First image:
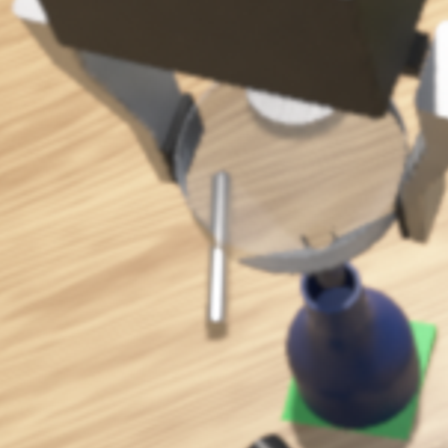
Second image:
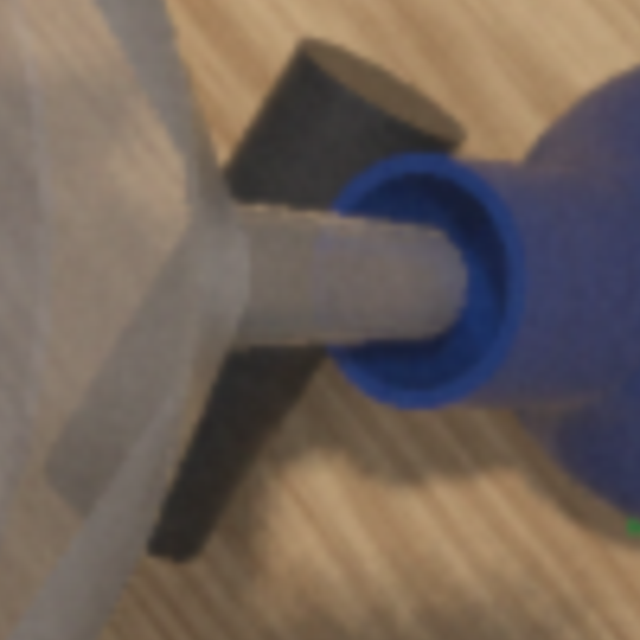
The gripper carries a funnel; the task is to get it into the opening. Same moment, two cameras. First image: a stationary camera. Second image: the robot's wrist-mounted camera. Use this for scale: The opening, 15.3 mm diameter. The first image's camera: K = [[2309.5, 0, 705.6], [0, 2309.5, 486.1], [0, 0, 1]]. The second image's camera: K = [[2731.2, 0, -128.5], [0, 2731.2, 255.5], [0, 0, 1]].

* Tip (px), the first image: (331, 276)
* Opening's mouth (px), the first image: (330, 284)
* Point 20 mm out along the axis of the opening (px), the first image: (320, 252)
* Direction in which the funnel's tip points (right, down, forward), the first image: [-0.01, 0.36, 0.93]
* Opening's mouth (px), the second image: (415, 281)
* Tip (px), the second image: (419, 282)
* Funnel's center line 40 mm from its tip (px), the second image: (25, 267)
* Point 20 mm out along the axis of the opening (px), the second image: (236, 274)
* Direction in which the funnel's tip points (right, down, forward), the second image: [0.72, 0.03, 0.70]
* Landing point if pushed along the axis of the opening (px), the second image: (435, 282)
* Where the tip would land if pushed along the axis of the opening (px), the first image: (332, 279)
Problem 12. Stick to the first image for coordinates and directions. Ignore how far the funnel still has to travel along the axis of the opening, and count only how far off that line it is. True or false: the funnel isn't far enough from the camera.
False
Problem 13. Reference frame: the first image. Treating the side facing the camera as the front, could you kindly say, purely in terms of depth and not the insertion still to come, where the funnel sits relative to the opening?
Behind it
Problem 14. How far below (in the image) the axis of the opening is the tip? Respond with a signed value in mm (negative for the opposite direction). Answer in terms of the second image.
0.0
